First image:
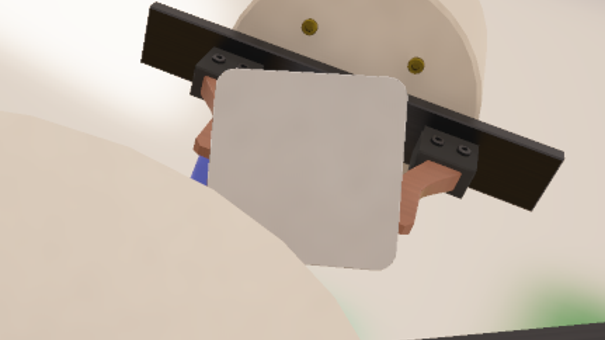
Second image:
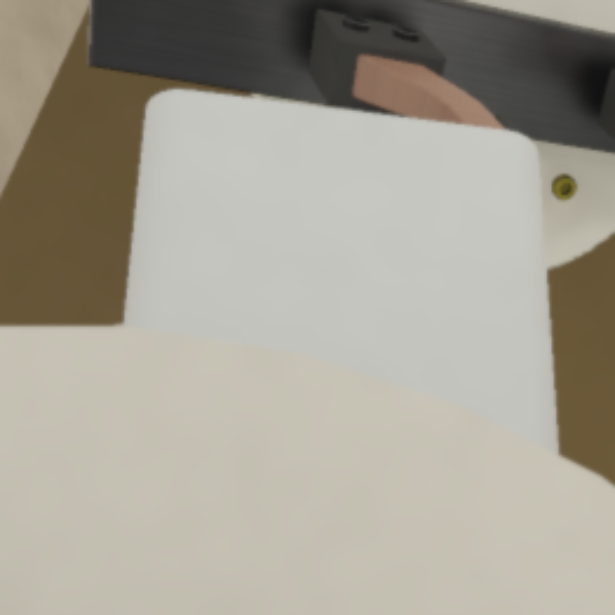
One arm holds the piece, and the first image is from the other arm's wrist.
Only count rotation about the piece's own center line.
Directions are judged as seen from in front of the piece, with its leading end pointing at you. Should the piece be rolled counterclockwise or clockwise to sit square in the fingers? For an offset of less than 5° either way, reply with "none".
Clockwise
